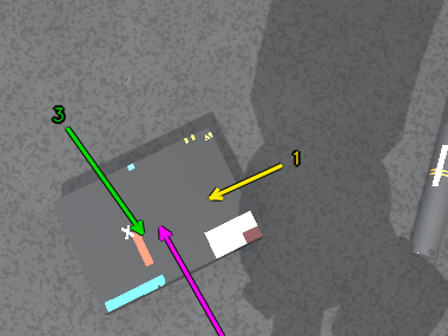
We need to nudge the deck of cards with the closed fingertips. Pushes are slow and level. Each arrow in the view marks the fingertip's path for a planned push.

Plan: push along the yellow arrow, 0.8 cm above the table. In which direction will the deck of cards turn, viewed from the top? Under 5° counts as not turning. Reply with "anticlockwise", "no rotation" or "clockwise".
no rotation
